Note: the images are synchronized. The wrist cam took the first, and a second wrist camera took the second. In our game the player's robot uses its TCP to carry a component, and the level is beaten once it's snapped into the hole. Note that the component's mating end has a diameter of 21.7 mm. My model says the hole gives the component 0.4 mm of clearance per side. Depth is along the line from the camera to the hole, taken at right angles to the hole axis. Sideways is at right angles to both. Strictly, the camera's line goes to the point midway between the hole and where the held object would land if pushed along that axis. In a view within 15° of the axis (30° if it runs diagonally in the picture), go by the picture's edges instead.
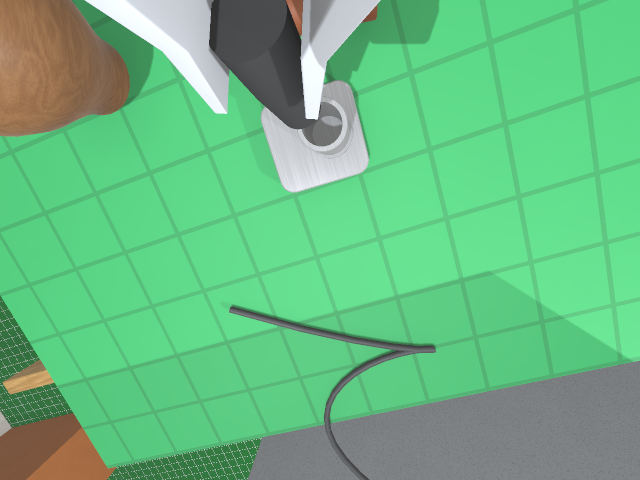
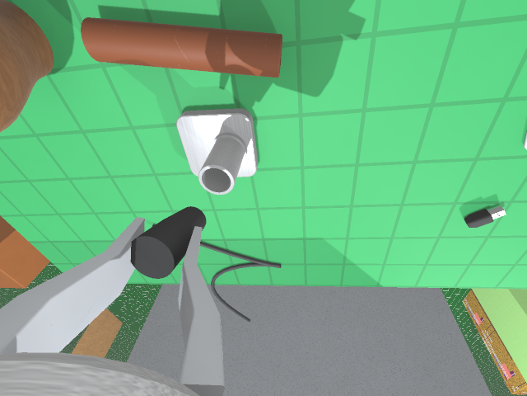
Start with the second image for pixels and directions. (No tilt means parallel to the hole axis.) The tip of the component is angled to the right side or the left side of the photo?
It is angled to the right side.
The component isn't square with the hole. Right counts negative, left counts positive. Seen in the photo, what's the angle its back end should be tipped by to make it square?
-12.6°
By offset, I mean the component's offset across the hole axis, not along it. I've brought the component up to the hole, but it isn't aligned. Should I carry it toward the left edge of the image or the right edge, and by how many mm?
The right edge, 4 mm
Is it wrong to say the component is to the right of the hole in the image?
Yes
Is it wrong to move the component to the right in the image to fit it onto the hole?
No
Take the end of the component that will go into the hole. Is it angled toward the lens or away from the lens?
Away from the lens
